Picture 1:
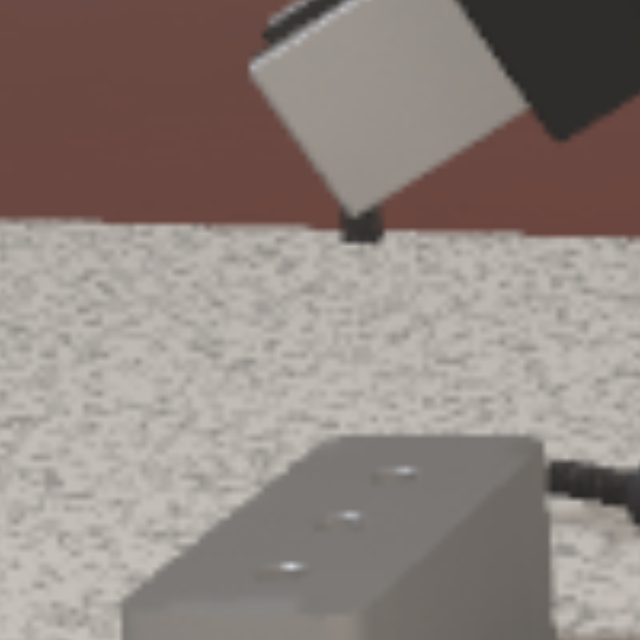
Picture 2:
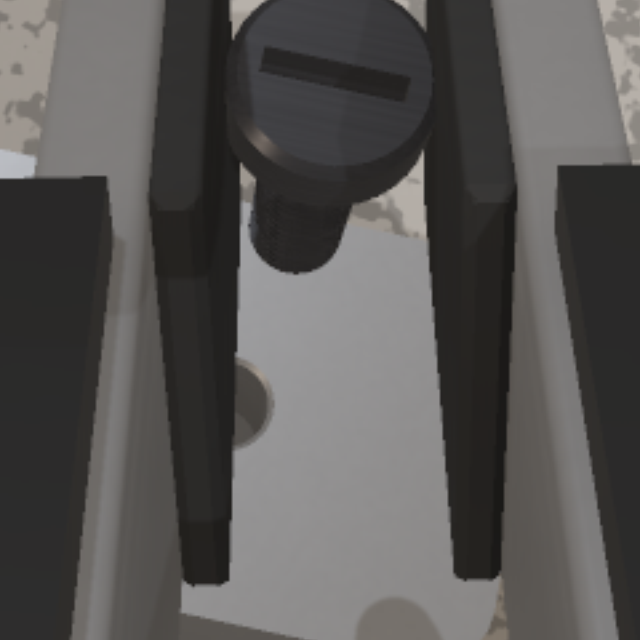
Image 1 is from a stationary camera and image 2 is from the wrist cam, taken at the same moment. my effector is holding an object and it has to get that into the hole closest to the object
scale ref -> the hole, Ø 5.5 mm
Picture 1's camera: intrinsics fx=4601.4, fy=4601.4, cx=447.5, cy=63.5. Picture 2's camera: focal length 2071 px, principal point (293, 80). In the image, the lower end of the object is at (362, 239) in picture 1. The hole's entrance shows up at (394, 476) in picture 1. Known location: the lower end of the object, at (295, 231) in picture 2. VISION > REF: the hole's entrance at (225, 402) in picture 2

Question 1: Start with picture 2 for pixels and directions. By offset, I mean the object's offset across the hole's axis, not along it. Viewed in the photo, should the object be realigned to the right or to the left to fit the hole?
Left
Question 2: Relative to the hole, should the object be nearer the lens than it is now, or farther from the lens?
Nearer
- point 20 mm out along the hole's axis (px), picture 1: (383, 302)
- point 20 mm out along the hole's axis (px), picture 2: (245, 309)
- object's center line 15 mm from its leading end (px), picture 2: (323, 121)
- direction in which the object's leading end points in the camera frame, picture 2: [-0.08, 0.40, 0.91]
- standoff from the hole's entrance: 27 mm
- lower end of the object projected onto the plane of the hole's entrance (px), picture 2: (259, 370)
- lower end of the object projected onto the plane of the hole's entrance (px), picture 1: (377, 472)
